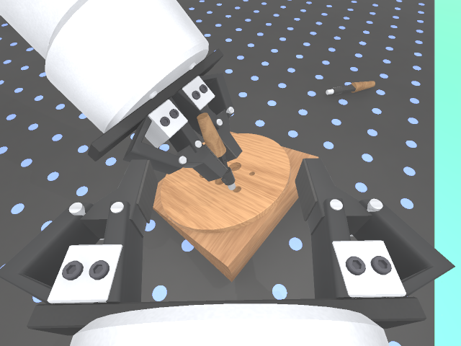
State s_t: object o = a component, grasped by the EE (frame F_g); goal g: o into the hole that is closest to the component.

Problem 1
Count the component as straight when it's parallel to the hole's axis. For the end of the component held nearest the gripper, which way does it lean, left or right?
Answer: left

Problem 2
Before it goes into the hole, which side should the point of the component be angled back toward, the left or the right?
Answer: It should be angled back toward the left.

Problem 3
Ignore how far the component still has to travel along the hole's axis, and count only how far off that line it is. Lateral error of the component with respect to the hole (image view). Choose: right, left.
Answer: Left

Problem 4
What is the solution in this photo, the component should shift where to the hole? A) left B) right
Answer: B
